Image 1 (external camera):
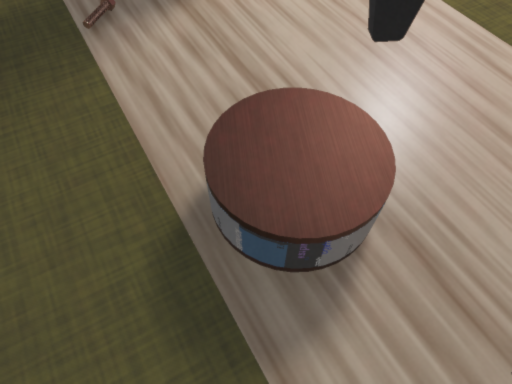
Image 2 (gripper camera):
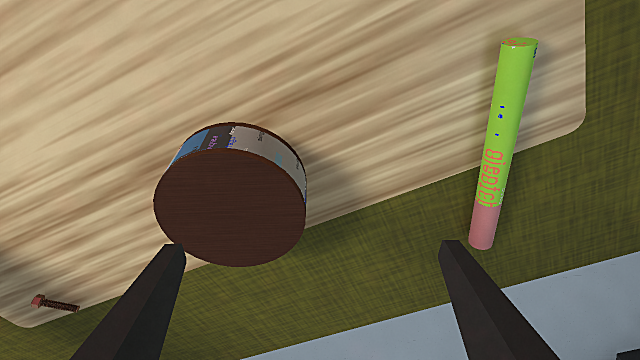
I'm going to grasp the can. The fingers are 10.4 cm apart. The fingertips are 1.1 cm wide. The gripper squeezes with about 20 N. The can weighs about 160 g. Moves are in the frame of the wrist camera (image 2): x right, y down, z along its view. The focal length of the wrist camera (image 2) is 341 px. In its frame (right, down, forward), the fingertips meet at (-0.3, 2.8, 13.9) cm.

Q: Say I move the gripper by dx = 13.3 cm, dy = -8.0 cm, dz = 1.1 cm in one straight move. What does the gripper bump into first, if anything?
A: Nothing

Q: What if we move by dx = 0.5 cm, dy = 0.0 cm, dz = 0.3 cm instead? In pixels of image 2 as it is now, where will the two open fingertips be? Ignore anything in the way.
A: (199, 249) and (449, 246)

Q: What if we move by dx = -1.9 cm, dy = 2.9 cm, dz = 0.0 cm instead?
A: (137, 323) and (393, 319)

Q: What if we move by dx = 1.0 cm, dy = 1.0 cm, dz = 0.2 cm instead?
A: (211, 274) and (462, 270)

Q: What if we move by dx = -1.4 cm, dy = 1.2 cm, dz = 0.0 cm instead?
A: (149, 280) and (405, 276)
